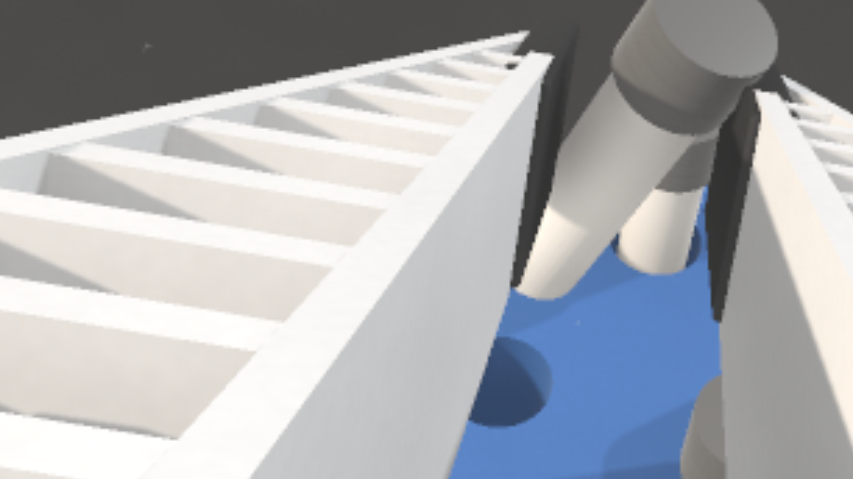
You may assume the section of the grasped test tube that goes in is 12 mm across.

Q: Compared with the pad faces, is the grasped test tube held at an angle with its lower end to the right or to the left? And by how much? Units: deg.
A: Left, 18°

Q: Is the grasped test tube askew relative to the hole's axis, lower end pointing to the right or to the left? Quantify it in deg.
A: Left, 17°

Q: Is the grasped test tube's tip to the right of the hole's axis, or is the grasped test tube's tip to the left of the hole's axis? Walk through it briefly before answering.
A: Lower end at (535, 262), hole at (499, 380)
Gap along the axis ≈ 27.7 mm
Pushed straight in, it lands at (521, 384)
Its miss has a component of 22.3 px to the right
Scale that way ≈ 6.78 px/mm
Offset = 22.3 / 6.78 = 3.3 mm
Answer: Right

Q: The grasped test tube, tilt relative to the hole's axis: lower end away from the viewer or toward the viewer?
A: Away

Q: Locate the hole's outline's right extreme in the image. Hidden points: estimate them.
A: (552, 385)

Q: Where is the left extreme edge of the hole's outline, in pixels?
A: (445, 376)

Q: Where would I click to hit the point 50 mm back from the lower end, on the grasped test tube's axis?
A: (704, 36)

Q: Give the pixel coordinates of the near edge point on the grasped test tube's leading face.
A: (530, 297)

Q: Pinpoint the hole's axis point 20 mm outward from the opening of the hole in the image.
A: (507, 294)

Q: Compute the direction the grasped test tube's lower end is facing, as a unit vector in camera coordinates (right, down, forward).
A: [-0.43, 0.58, 0.69]

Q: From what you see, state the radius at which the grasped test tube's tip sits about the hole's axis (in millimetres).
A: 3.3 mm
